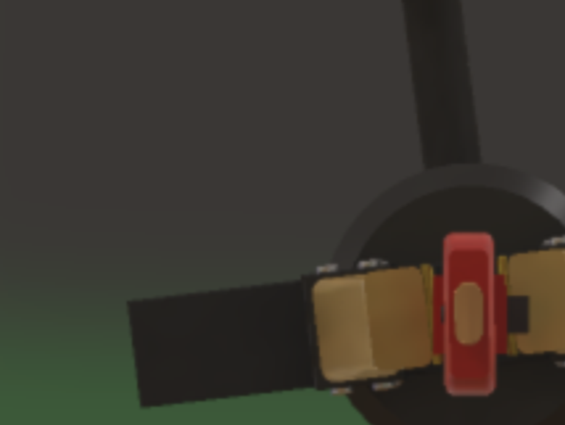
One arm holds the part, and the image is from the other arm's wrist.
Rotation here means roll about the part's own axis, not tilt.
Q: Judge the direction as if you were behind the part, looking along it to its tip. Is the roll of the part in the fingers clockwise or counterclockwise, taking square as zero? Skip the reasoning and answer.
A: Counterclockwise
